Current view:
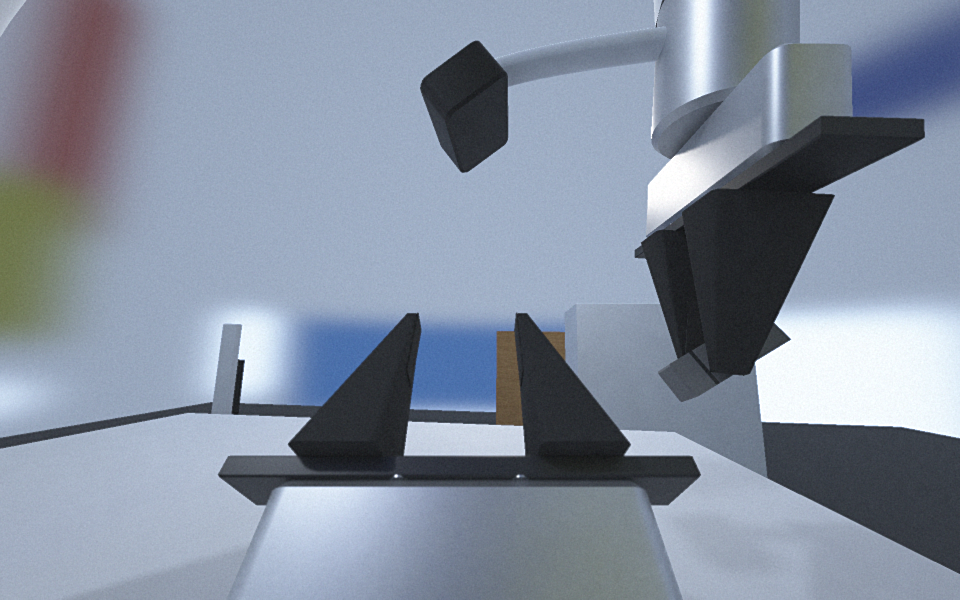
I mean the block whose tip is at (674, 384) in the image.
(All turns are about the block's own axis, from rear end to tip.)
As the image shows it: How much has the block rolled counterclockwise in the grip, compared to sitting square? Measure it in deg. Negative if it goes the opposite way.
17
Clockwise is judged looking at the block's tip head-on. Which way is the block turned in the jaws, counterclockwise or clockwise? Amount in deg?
17° counterclockwise
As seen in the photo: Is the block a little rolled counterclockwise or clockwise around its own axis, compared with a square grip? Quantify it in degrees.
17° counterclockwise
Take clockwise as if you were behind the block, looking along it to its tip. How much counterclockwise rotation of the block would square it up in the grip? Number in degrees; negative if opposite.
17
